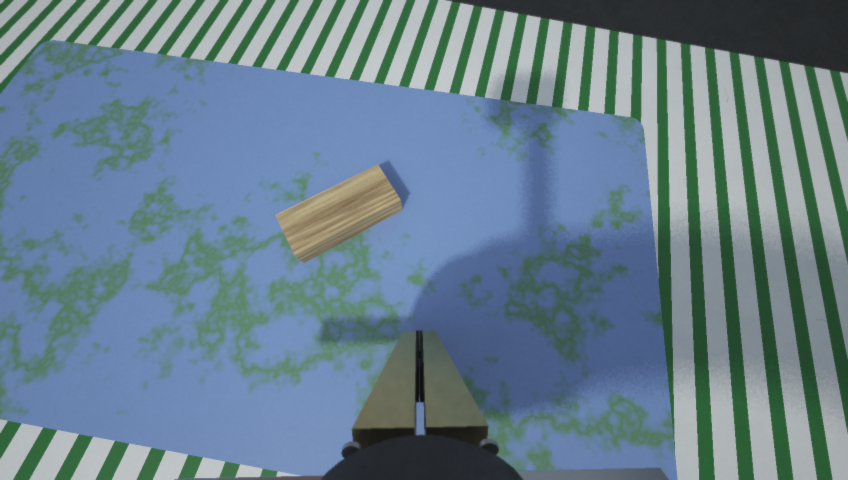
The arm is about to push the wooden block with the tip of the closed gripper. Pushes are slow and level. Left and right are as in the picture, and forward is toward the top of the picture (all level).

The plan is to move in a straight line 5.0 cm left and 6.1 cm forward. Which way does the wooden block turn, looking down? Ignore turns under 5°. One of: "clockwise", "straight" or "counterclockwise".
clockwise

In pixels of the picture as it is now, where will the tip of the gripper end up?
[326, 226]

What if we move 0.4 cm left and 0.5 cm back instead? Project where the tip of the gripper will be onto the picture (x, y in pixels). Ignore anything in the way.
[410, 357]
